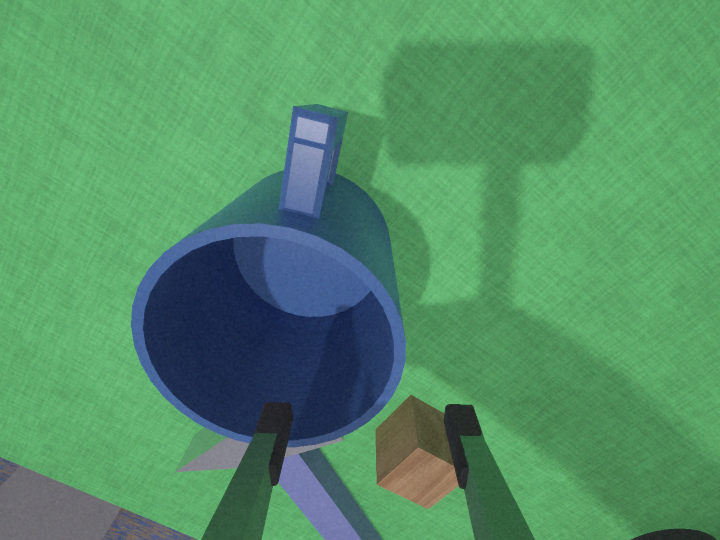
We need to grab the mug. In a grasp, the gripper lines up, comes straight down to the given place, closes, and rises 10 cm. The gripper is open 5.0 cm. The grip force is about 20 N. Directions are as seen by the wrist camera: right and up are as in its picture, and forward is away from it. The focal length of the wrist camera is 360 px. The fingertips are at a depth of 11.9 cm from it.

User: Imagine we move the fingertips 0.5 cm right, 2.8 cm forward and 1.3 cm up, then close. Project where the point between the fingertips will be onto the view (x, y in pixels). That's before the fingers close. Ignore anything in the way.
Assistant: (378, 352)

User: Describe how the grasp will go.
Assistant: It's held firmly, and lifts cleanly.
